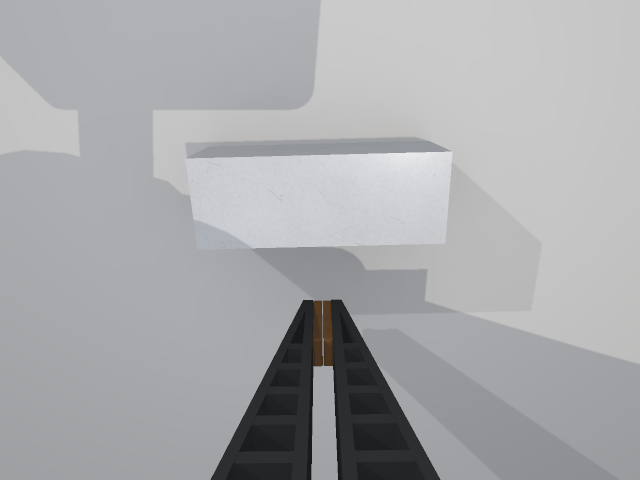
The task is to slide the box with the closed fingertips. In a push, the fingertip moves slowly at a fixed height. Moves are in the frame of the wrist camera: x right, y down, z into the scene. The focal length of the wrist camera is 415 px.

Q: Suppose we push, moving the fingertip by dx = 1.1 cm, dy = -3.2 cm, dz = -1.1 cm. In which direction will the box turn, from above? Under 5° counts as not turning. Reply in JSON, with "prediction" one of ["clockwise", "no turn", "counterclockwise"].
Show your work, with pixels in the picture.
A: The push goes from [322, 312] to [365, 201].
In the picture, it goes mostly up.
The center of mass is at [319, 192].
The push's line passes right of the center of mass.
Pushing up, right of the center of mass, turns it counterclockwise.
Answer: {"prediction": "counterclockwise"}
